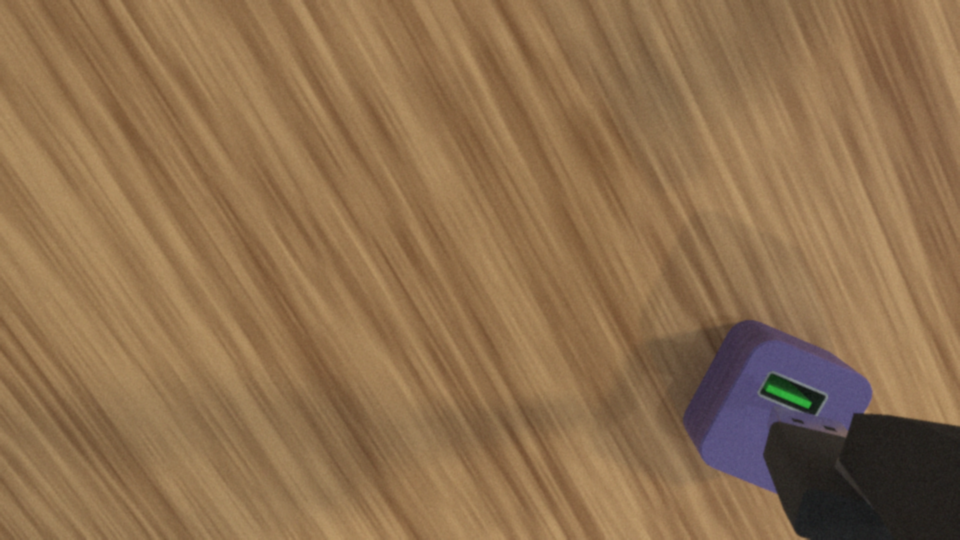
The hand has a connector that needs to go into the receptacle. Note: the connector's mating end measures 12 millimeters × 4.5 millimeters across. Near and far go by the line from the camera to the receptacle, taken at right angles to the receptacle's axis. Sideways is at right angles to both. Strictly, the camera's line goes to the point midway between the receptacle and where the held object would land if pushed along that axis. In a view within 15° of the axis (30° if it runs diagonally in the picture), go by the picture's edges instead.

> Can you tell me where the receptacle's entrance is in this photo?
(792, 394)

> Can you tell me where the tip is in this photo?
(803, 424)

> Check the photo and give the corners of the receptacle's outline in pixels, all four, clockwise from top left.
(770, 372), (826, 395), (814, 416), (758, 393)

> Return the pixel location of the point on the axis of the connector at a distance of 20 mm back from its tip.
(832, 474)

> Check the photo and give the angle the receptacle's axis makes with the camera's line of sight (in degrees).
33

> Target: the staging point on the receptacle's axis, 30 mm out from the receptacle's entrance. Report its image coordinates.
(877, 478)

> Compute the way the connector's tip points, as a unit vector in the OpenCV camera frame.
[0.25, -0.15, 0.96]

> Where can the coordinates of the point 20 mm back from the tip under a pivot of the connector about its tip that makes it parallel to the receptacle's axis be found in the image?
(861, 485)

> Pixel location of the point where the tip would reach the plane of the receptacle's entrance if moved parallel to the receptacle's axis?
(780, 400)

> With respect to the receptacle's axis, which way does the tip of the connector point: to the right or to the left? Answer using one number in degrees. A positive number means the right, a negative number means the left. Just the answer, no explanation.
6

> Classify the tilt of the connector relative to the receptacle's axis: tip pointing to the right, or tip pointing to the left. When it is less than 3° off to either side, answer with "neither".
right

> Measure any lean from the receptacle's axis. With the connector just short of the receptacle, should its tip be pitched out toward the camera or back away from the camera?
Out toward the camera

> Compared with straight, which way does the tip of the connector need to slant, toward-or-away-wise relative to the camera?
Toward the camera

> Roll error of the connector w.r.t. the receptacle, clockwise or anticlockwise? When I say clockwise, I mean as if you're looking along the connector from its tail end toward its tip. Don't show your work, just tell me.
anticlockwise

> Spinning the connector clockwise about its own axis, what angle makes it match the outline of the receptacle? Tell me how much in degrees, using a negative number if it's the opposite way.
14
